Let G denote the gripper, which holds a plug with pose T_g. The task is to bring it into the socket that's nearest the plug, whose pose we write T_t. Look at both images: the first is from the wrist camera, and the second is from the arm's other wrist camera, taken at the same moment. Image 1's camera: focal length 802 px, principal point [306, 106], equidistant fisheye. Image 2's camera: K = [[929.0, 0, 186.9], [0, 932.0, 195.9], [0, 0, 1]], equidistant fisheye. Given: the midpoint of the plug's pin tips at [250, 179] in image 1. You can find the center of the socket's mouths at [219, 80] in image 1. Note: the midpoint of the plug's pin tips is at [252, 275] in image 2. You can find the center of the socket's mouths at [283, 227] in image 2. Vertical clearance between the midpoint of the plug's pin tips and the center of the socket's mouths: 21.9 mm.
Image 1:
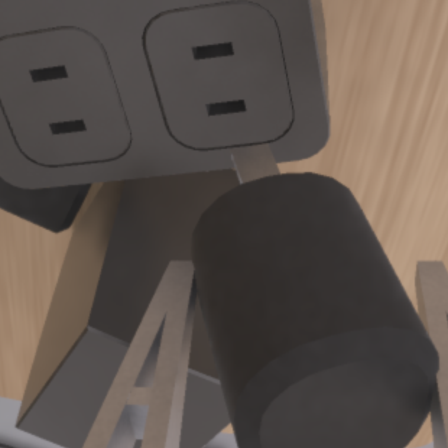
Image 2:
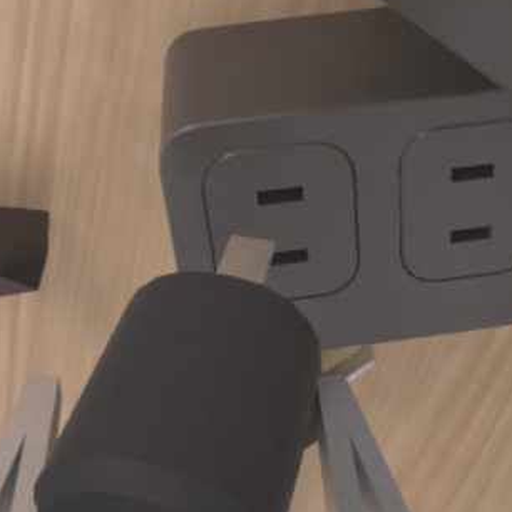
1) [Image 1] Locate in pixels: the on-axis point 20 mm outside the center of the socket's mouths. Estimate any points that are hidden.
[209, 143]
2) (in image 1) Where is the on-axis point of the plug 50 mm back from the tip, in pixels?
[339, 411]
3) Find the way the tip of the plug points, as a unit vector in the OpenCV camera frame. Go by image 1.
[-0.27, -0.51, 0.81]
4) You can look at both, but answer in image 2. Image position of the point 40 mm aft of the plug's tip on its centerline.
[175, 483]
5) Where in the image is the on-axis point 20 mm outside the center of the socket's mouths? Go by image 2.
[294, 301]
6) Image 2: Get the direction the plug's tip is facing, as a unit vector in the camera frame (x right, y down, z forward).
[0.27, -0.53, 0.80]
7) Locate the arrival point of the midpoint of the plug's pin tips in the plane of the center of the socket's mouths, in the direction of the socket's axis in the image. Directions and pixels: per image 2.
[244, 196]
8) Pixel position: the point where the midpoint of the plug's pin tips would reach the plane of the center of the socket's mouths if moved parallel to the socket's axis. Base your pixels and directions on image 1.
[256, 107]
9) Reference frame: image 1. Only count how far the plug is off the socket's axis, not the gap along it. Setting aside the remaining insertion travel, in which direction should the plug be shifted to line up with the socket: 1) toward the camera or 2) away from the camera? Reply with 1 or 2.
1
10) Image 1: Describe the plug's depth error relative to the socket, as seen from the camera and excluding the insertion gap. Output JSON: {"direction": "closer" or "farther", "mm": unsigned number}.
{"direction": "farther", "mm": 5.1}
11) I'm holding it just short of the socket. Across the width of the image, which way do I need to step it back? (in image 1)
To the left.
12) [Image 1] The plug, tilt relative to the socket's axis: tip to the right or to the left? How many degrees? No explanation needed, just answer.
left, 15°
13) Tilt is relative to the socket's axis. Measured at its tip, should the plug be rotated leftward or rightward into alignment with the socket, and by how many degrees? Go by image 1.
Rightward, 15°
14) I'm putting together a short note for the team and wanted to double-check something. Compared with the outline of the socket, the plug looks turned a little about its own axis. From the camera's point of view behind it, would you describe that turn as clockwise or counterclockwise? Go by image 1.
Clockwise
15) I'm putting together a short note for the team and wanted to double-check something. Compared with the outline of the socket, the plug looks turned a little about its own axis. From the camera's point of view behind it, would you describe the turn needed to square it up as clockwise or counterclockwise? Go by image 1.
Counterclockwise
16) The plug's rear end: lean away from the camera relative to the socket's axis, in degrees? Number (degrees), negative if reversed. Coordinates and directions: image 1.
-4
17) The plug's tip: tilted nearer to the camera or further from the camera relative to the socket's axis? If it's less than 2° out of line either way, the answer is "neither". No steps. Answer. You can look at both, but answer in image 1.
further
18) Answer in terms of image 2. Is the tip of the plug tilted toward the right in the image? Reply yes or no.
yes
